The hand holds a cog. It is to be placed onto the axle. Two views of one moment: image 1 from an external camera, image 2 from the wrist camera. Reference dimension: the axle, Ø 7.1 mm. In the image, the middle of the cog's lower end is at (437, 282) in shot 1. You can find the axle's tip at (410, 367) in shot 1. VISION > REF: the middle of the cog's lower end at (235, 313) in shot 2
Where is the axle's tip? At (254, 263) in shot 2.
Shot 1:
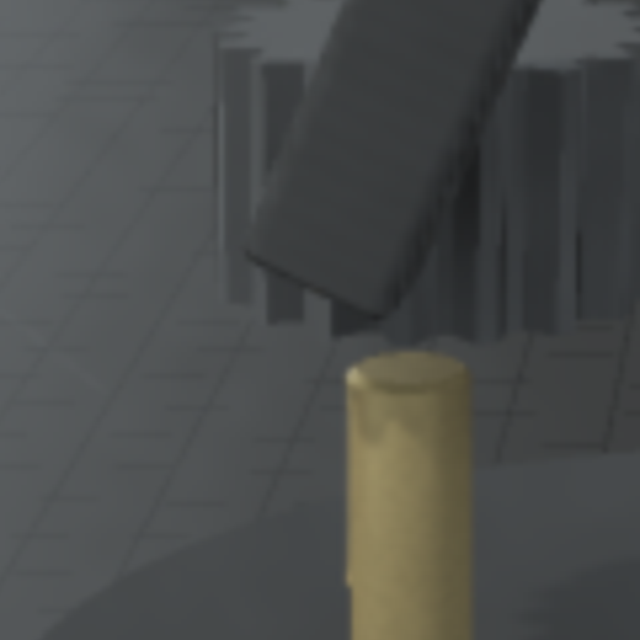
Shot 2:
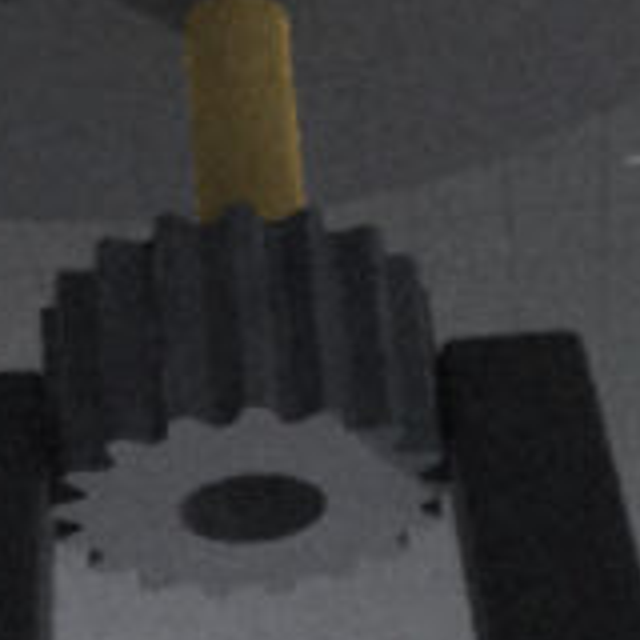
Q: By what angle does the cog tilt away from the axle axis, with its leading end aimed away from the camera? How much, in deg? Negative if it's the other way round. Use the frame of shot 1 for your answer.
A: 1
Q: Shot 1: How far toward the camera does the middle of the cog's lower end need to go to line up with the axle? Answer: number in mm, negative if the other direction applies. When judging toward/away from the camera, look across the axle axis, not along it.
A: 1.2
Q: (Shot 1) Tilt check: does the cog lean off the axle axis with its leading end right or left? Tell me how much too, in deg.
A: Left, 1°
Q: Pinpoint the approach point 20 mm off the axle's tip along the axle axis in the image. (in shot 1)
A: (407, 9)
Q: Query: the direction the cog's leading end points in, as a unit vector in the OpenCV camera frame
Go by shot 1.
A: [0.01, 0.90, 0.43]
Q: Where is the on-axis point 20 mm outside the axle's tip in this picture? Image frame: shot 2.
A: (276, 536)
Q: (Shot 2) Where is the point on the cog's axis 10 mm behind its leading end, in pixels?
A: (247, 449)
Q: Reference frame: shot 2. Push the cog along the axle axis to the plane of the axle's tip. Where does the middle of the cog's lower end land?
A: (231, 254)
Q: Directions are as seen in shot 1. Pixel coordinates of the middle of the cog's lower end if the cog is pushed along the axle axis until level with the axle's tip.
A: (437, 361)
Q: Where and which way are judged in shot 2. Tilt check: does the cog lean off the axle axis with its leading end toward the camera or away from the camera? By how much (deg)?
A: Away, 1°
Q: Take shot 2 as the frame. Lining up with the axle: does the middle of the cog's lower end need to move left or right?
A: Right
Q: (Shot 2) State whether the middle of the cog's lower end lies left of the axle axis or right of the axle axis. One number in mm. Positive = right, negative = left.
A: -1.5
